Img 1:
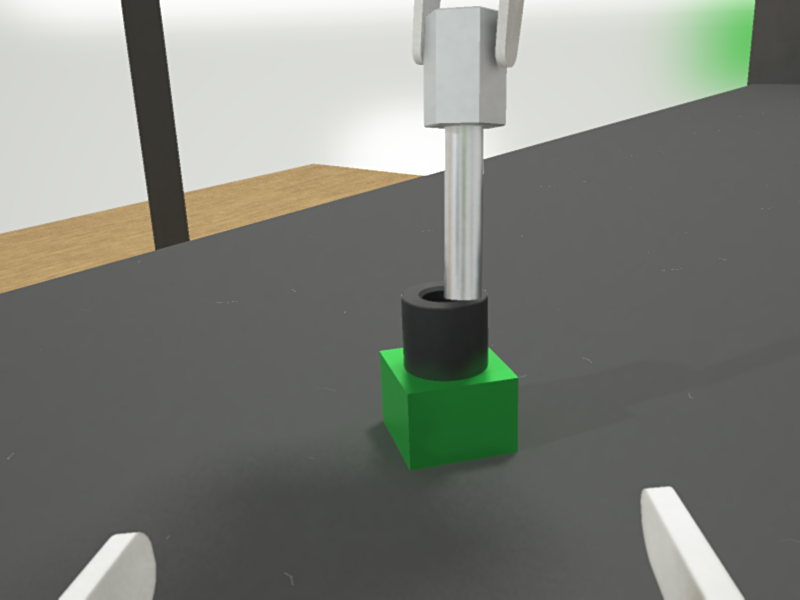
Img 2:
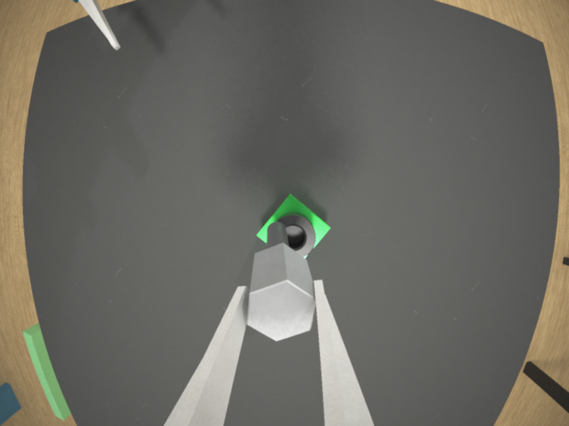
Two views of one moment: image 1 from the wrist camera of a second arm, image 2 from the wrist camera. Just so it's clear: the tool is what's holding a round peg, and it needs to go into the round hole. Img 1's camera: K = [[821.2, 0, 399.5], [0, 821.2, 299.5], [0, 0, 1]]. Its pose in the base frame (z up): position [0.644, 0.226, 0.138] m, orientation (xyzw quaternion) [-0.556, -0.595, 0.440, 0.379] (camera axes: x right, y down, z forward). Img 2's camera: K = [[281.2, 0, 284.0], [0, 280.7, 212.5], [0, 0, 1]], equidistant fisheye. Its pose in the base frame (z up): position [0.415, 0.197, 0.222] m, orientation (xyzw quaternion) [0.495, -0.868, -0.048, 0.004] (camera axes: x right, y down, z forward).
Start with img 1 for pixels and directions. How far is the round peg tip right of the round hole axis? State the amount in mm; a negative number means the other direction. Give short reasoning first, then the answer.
Leading end at (463, 297), round hole at (444, 293)
Gap along the axis ≈ 1.9 mm
Pushed straight in, it lands at (463, 302)
Its miss has a component of 18.6 px right
Scale that way ≈ 3.12 px/mm
Offset = 18.6 / 3.12 = 6.0 mm
So: 6.0

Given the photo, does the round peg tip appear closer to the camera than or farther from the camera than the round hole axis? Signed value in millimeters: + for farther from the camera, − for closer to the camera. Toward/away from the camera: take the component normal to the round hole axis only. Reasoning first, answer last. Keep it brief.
Leading end at (463, 297), round hole at (444, 293)
Gap along the axis ≈ 1.9 mm
Pushed straight in, it lands at (463, 302)
Its miss has a component of 9.4 px closer to the camera
Scale that way ≈ 1.01 px/mm
Offset = 9.4 / 1.01 = 9.3 mm
So: -9.3

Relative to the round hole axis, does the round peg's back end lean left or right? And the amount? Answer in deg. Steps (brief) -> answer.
Leading end at (463, 297)
50 mm back along its center line: (464, 135)
If it were straight, that would be at (460, 136)
The difference has a component of 3.8 px right
At about 3.34 px/mm, that's 3.8 / 3.34 = 1.1 mm
Its back end leans asin(1.1 / 50) = 1° that way, so its leading end points left
So: 1° right

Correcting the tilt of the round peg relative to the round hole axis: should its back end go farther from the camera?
No
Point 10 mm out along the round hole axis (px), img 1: (443, 264)
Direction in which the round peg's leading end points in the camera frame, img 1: [0.00, 0.99, 0.14]
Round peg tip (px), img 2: (276, 230)
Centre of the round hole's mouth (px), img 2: (293, 237)
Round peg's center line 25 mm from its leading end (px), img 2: (277, 246)
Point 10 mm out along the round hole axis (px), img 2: (292, 240)
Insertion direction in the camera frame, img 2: [0.04, -0.09, 1.00]
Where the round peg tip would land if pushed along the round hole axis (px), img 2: (276, 230)

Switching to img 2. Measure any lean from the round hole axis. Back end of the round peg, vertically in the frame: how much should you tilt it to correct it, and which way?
10°, up

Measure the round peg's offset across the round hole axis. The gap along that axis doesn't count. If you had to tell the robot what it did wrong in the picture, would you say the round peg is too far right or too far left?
I'd say it's too far left.

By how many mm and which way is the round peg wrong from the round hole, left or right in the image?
10.0 mm left
